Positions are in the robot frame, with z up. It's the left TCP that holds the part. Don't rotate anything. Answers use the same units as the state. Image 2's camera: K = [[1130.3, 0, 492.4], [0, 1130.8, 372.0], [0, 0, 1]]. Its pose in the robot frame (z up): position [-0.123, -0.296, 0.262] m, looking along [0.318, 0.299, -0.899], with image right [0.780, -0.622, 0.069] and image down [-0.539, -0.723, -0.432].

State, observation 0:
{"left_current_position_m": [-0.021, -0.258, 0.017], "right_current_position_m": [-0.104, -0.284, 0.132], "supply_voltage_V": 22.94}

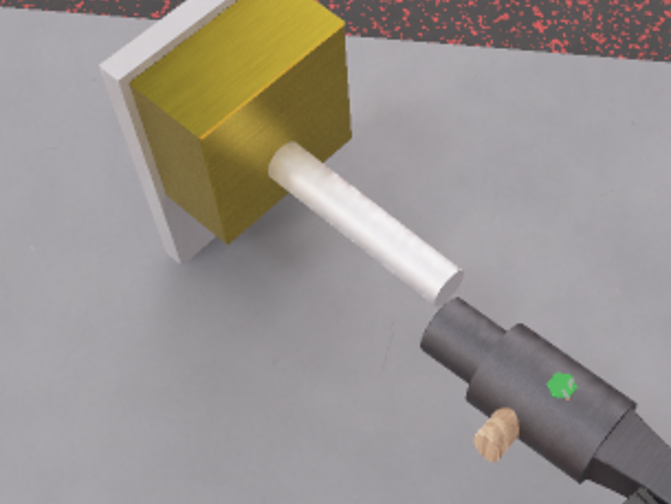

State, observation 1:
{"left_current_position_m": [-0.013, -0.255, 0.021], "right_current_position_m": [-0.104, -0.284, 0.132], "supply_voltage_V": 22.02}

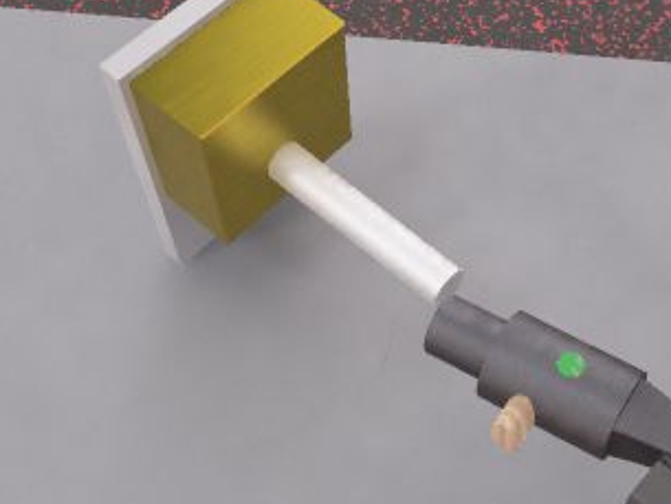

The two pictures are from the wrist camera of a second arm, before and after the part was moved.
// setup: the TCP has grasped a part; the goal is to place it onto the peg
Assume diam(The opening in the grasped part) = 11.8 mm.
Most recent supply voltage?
22.02 V
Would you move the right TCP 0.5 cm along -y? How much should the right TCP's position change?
[0.000, -0.005, 0.000]
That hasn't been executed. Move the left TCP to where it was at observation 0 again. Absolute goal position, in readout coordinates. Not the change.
[-0.021, -0.258, 0.017]
